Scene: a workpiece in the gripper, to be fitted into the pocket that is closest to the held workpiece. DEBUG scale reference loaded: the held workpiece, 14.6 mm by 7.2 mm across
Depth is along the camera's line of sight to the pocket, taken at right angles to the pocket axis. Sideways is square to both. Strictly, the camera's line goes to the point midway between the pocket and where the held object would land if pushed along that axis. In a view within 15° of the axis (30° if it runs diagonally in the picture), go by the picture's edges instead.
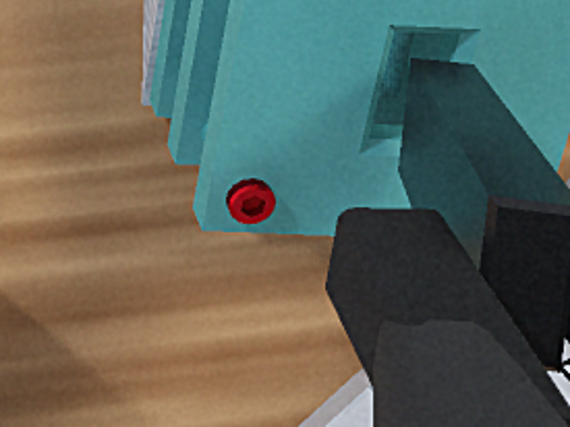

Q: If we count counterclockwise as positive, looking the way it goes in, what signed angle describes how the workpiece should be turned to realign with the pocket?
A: -2°
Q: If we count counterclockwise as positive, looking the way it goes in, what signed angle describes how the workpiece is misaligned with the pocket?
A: 2°
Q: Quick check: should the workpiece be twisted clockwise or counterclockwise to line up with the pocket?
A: clockwise
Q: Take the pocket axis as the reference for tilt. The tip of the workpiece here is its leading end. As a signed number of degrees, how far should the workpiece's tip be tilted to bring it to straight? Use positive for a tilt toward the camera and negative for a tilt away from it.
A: +22°
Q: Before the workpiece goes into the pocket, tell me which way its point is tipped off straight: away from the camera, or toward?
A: Away
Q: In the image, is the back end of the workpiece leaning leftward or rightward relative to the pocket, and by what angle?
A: Leftward, 3°
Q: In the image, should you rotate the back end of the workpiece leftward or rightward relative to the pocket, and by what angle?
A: Rightward, 3°
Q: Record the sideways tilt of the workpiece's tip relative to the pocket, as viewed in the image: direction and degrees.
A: Right, 3°
